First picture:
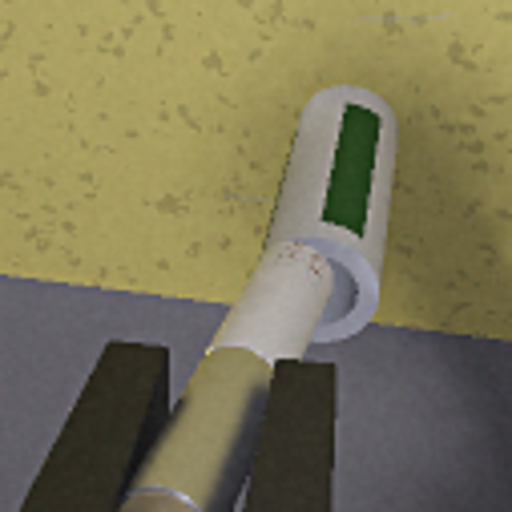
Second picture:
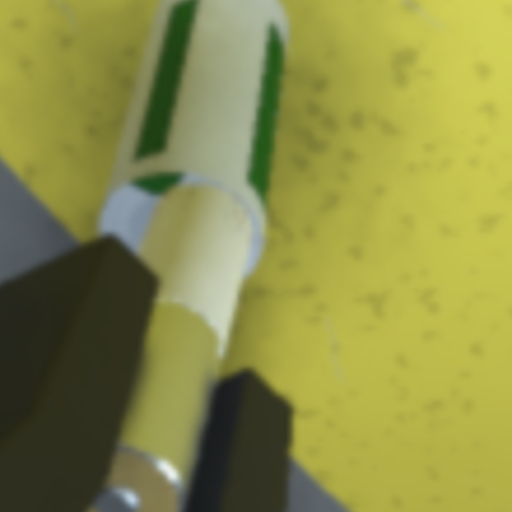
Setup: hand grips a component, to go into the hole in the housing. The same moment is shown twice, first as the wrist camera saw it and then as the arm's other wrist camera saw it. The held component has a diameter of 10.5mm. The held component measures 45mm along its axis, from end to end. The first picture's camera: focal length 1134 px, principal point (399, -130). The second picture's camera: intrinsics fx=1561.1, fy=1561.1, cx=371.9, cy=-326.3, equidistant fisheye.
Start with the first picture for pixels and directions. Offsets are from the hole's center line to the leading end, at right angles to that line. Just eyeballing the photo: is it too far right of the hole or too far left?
It's too far left.
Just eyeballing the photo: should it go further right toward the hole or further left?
It should go further right.
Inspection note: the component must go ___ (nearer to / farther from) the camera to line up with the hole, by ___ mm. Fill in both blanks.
Farther from, 5.0 mm
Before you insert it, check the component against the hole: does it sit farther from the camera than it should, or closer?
Closer
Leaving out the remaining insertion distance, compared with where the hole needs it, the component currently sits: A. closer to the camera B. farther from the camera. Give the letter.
A
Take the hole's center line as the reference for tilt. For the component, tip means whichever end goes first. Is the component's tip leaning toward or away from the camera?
It's leaning away from the camera.
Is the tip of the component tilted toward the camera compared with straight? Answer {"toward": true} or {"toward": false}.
{"toward": false}
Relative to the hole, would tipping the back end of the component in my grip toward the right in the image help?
Yes
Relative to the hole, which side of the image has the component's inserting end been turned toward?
Right
